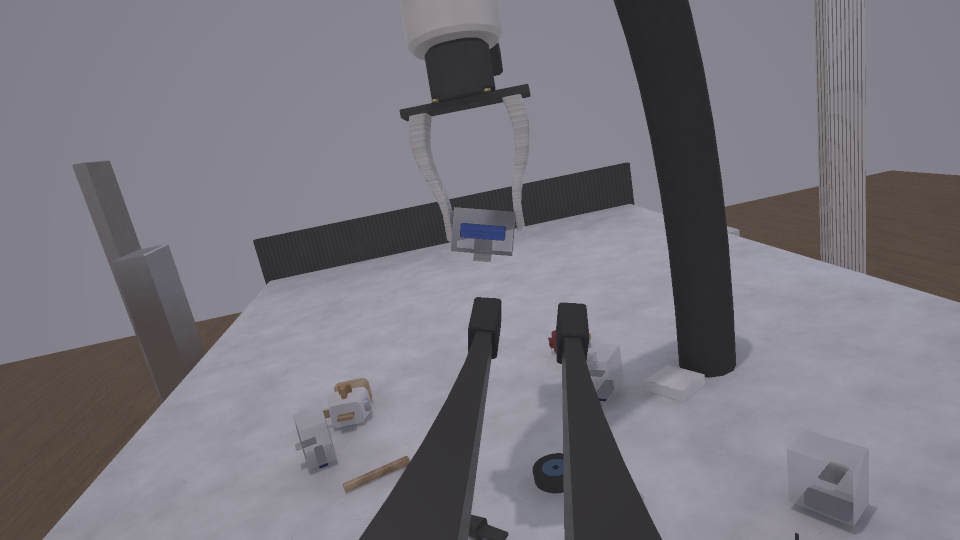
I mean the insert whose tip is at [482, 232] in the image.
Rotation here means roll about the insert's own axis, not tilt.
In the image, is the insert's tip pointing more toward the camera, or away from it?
Toward
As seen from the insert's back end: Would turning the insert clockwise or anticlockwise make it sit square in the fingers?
Clockwise
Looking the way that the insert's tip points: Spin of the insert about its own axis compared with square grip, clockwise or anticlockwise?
Anticlockwise
